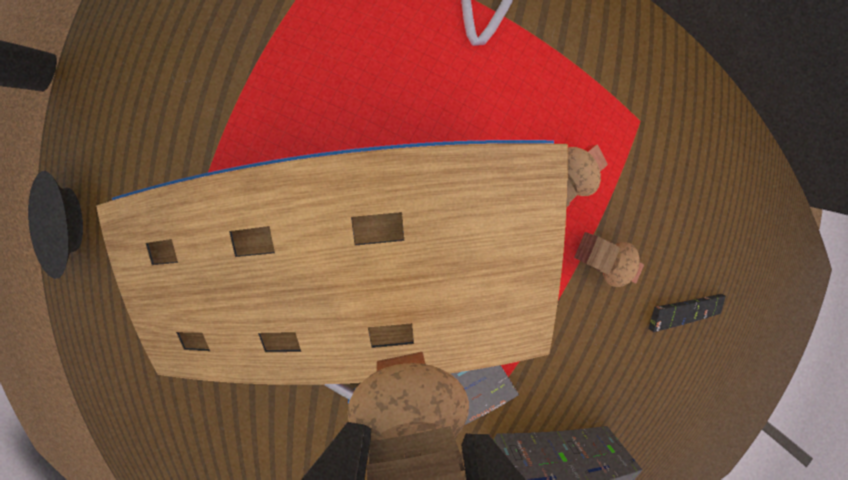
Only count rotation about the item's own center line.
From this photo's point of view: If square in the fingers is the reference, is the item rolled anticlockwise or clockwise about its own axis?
anticlockwise
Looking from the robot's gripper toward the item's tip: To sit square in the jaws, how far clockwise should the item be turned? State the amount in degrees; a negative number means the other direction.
20
